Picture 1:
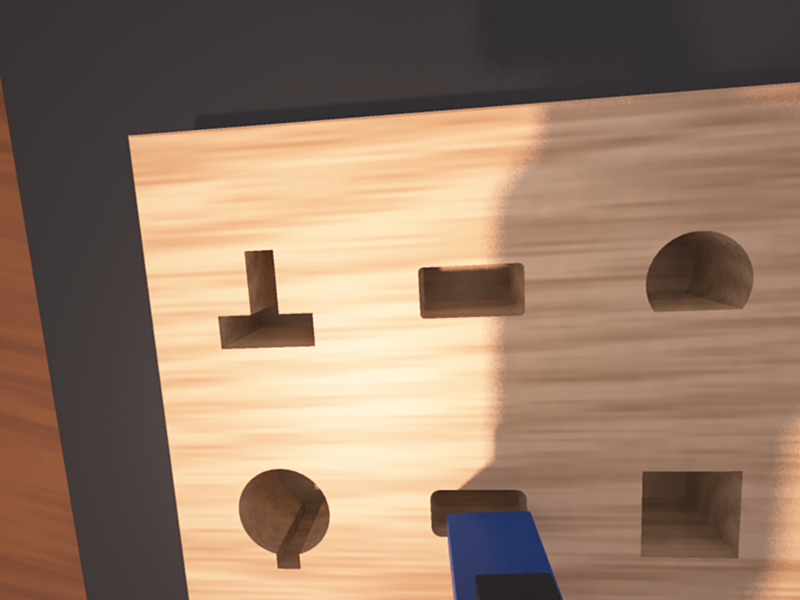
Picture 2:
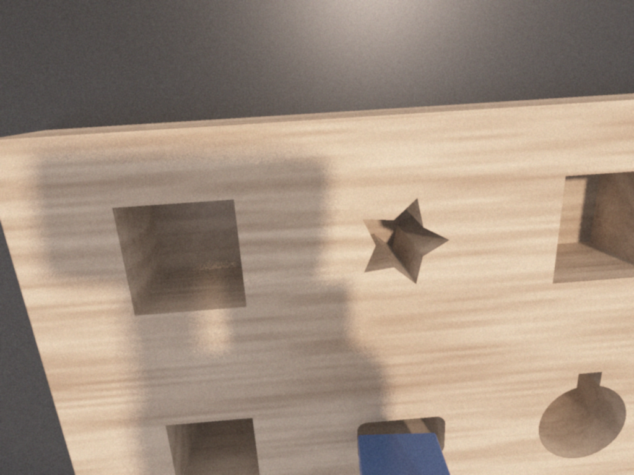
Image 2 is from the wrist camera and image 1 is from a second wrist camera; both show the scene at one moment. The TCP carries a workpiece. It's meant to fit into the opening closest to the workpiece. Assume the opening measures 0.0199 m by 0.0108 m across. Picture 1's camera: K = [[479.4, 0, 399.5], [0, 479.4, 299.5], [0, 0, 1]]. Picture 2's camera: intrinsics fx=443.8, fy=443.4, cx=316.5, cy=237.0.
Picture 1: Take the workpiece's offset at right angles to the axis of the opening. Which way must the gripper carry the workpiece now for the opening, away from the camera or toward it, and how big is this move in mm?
Toward the camera, 1.0 mm.

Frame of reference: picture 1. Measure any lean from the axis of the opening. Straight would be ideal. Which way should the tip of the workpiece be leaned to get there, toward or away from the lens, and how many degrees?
Away from the lens, 5.4°

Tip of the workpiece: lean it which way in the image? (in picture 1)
Right

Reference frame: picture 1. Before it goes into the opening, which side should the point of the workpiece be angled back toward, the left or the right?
It should be angled back toward the right.

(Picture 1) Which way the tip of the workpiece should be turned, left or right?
It should be turned to the right.

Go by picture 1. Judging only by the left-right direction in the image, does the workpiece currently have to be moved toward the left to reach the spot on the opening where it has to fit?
Yes

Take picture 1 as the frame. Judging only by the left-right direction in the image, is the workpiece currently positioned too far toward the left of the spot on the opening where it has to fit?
No
